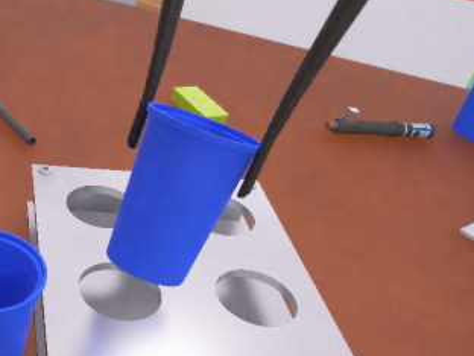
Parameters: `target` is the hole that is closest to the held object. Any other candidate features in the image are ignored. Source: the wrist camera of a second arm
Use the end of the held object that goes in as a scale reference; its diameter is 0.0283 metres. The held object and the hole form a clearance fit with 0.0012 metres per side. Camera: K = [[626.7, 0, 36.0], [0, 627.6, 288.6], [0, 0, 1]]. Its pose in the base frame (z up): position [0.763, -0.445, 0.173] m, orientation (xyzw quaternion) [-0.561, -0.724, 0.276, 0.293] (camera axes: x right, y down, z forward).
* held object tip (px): (144, 265)
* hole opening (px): (120, 290)
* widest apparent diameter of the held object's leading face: 83 px
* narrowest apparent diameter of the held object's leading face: 27 px
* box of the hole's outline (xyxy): [78, 262, 161, 320]
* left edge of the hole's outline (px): (79, 278)
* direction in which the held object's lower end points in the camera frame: [-0.31, 0.86, 0.42]
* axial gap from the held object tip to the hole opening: 14 mm
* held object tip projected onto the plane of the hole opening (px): (135, 295)
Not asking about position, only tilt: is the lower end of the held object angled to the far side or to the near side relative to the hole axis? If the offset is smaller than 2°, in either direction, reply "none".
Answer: near side
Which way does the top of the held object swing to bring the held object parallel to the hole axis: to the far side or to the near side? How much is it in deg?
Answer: 18.9° to the near side
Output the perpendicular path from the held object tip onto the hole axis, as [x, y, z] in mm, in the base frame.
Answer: [-0.7, -5.8, 0.0]
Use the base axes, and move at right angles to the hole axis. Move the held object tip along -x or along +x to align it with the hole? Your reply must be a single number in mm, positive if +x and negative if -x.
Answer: -1
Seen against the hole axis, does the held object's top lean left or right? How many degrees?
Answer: 6.3° right
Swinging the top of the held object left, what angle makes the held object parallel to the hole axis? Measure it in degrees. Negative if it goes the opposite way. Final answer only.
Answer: 6.3
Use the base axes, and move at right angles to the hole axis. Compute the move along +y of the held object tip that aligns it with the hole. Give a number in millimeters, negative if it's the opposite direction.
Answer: -6
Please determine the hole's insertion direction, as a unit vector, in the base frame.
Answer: [0.00, 0.00, -1.00]
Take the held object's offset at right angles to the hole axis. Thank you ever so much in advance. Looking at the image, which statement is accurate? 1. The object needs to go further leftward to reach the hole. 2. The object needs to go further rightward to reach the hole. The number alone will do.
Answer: 1
